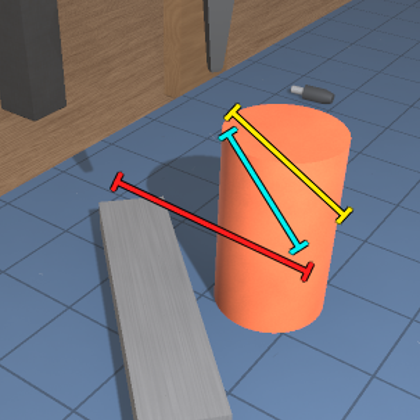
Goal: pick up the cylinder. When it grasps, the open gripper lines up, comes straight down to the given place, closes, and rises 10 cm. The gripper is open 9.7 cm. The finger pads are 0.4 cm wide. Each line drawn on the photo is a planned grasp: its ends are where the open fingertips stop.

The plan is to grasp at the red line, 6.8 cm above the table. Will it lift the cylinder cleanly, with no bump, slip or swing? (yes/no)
no
